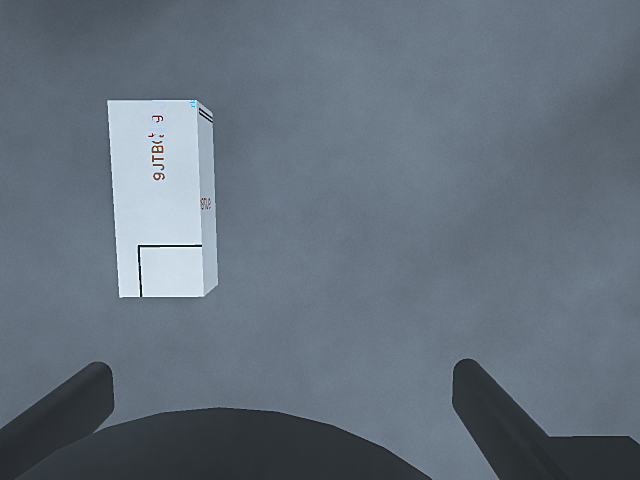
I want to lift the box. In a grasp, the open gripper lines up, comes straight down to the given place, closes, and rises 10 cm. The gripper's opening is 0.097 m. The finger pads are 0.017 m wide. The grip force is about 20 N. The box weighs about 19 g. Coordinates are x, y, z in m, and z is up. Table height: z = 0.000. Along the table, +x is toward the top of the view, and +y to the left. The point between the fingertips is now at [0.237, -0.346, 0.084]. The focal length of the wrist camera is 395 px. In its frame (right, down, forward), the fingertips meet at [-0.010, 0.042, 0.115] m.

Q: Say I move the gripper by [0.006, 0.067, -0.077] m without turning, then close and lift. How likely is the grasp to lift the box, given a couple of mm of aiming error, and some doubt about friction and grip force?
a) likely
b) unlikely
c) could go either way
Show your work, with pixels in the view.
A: Open fingertips: [57, 298] and [258, 297]
Their height above the table: 0.006 m
Way in: clear.
The fingers overlap it by 0.019 m from their tips.
They only catch its edge, so the first finger pushes it aside.
Answer: b
